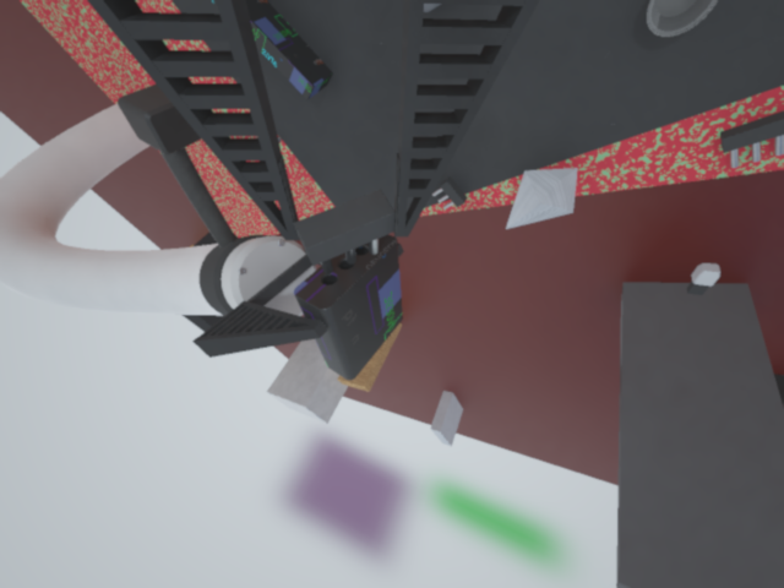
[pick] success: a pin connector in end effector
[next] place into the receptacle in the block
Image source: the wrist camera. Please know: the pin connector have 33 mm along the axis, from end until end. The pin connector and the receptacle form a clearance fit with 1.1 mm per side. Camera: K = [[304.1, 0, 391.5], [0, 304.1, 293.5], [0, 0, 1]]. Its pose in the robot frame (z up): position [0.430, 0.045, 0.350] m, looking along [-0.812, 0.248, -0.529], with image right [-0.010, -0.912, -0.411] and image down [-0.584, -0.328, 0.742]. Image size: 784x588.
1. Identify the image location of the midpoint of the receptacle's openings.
[346, 263]
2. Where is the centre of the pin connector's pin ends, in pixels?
[351, 259]
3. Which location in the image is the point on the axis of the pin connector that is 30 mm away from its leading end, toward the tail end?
[346, 221]
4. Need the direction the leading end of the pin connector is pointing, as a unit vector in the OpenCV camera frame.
[-0.05, 0.39, 0.92]
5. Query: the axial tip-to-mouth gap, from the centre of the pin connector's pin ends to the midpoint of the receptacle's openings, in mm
2.9 mm
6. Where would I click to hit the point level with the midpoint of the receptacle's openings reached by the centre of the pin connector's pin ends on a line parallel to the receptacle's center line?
[352, 264]
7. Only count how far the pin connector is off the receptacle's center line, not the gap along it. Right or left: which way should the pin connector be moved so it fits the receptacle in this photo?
left
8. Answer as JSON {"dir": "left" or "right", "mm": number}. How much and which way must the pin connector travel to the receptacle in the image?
{"dir": "left", "mm": 2.9}
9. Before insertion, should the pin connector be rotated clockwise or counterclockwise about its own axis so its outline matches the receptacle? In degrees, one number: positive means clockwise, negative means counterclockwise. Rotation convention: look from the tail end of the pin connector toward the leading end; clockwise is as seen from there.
-27
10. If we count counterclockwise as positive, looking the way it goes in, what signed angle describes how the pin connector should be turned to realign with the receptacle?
27°
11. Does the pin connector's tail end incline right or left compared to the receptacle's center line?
Right
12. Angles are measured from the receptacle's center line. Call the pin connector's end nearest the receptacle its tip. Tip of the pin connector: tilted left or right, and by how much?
Left by 2°
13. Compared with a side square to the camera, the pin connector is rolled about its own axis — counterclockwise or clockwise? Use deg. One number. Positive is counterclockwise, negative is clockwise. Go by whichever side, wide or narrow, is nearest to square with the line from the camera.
19
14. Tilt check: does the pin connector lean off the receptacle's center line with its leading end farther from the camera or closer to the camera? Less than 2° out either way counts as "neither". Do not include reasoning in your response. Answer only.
Farther
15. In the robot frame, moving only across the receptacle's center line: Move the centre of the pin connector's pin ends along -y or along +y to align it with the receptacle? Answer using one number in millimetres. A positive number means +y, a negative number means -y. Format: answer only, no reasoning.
3.2
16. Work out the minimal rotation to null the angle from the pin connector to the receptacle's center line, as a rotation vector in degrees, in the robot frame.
[0, 14, 14]
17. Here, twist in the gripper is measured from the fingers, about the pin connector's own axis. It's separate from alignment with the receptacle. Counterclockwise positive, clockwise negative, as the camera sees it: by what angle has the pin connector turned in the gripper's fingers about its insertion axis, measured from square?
24°
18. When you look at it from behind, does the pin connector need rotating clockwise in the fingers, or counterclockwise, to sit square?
clockwise
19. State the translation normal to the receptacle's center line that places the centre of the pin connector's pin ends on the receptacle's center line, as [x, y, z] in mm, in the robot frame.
[-0.3, 3.2, 0.7]
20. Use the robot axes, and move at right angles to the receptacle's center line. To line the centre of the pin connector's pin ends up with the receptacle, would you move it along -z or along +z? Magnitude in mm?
+z, 0.7 mm
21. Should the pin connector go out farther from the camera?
Yes
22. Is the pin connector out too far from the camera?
No
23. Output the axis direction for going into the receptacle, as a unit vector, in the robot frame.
[-0.99, -0.10, 0.07]
